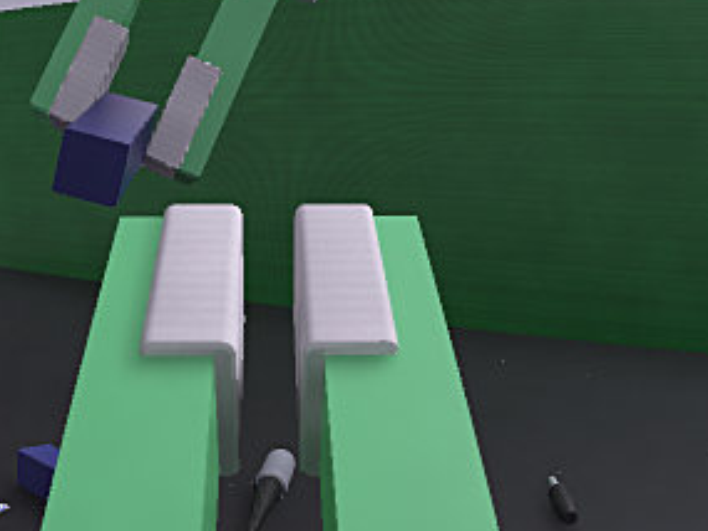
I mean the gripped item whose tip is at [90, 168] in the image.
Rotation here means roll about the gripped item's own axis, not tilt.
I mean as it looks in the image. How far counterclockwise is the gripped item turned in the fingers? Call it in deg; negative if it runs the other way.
9.2

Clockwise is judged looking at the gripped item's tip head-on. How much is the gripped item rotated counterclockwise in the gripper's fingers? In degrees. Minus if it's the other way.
9.2
